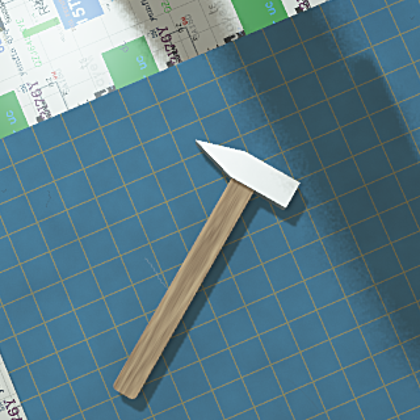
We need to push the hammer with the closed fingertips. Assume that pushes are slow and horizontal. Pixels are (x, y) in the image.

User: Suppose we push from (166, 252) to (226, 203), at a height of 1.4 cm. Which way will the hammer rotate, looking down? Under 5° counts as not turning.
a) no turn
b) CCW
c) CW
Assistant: b
